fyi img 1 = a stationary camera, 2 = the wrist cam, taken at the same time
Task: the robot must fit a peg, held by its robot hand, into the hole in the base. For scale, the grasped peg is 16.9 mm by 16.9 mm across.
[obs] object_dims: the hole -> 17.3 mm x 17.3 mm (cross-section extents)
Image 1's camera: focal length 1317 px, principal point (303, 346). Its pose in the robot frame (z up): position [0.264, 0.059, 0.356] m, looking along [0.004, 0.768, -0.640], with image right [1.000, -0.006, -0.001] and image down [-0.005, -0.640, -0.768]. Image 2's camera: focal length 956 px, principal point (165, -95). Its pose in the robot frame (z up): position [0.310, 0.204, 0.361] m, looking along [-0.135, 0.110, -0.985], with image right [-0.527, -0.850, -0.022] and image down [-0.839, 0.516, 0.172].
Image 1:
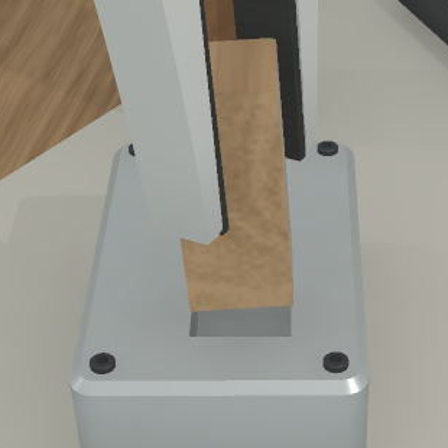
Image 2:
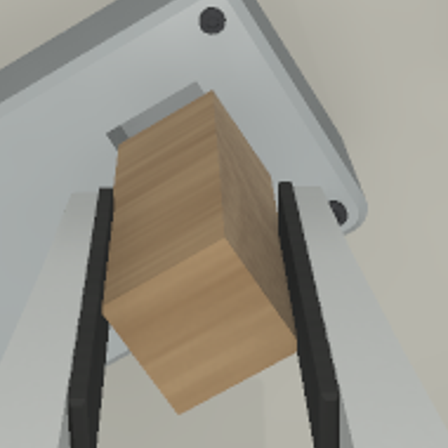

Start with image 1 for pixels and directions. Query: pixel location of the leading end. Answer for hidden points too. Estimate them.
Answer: (242, 278)
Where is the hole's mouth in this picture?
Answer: (241, 305)
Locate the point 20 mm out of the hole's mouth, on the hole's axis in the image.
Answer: (238, 209)
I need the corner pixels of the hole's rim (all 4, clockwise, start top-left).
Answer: (194, 275), (291, 275), (291, 336), (189, 336)
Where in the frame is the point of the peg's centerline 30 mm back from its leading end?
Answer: (225, 119)
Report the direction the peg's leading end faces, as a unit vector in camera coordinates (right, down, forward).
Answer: [0.06, 0.78, 0.62]
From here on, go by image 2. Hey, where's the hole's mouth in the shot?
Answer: (178, 150)
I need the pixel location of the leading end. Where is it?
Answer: (195, 160)
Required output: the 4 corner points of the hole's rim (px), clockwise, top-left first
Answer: (105, 133), (196, 80), (251, 167), (161, 218)
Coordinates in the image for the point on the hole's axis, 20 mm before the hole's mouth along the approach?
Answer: (177, 210)
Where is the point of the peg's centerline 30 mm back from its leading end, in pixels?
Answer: (199, 280)
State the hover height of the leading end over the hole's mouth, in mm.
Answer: 8.3 mm
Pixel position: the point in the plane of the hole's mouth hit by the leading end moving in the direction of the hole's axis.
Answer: (194, 137)
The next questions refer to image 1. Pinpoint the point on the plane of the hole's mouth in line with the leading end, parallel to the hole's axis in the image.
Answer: (244, 317)
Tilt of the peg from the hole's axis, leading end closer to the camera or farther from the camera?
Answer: closer
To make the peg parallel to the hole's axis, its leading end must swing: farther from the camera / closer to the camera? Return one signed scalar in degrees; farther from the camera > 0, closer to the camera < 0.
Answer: +2
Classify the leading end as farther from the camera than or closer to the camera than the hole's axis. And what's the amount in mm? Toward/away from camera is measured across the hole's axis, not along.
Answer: closer, 3.4 mm
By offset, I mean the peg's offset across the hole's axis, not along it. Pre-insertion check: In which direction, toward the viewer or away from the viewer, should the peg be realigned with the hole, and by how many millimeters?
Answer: Away from the viewer, 3.4 mm
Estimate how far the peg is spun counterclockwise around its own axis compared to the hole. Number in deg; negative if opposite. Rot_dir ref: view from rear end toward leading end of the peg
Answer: +1
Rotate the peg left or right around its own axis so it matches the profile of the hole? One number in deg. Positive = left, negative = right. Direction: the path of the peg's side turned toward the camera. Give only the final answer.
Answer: +1
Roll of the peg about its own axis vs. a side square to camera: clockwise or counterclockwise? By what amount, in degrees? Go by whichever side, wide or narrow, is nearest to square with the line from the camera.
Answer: clockwise, 4°
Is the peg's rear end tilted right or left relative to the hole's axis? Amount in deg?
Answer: left, 3°
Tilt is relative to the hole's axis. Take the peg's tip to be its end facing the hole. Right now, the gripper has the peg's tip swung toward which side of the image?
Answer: Right
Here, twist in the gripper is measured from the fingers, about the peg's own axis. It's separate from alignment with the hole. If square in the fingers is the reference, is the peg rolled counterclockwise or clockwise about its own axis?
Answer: counterclockwise
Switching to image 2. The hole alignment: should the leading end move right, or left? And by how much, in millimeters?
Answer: left, 2.6 mm
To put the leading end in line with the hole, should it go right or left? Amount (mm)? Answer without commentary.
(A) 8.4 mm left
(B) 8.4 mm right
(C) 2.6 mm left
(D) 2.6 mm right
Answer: C
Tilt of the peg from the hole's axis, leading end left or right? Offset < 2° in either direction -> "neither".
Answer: neither
